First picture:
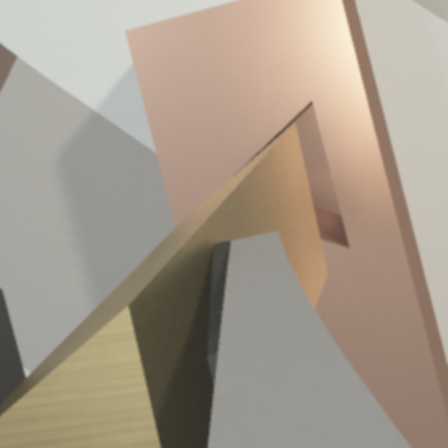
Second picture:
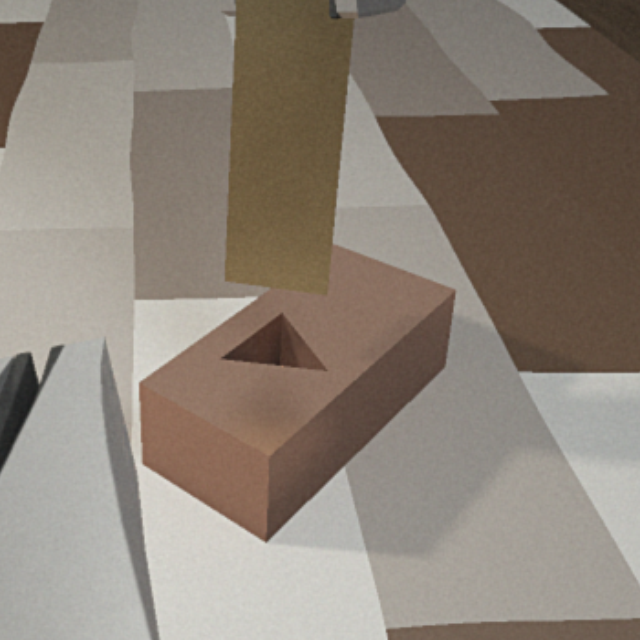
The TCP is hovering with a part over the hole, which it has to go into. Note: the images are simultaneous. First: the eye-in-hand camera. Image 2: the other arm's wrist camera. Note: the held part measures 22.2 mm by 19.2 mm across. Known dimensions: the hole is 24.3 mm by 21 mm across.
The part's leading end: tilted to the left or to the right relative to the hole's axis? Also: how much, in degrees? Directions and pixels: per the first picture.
0°
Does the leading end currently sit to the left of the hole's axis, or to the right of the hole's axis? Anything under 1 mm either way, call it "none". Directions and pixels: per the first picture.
none
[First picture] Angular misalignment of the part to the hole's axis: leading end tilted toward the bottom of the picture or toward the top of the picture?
up
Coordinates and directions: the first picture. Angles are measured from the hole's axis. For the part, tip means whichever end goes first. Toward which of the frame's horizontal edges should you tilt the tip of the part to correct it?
Toward the bottom edge
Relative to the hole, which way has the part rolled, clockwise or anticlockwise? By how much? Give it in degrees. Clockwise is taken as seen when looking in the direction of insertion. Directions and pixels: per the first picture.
clockwise, 3°
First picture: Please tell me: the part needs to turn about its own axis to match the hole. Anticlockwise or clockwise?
anticlockwise
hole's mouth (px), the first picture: (288, 183)
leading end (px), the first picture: (267, 205)
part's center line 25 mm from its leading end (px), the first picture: (235, 251)
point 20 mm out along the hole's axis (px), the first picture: (267, 206)
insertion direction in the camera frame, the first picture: [0.23, -0.08, 0.97]
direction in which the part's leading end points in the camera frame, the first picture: [0.23, -0.12, 0.97]
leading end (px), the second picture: (279, 273)
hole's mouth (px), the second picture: (276, 346)
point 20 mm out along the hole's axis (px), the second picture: (279, 273)
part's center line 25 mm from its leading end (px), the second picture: (286, 171)
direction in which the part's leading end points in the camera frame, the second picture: [0.02, 0.90, 0.44]
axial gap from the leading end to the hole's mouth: 19.9 mm
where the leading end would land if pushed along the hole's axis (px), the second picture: (276, 346)
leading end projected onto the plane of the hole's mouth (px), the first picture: (288, 183)
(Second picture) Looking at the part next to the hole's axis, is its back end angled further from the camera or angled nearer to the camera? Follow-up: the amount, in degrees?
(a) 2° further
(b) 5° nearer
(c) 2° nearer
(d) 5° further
a
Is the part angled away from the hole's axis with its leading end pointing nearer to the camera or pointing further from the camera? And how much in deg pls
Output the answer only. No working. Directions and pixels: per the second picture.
nearer, 2°
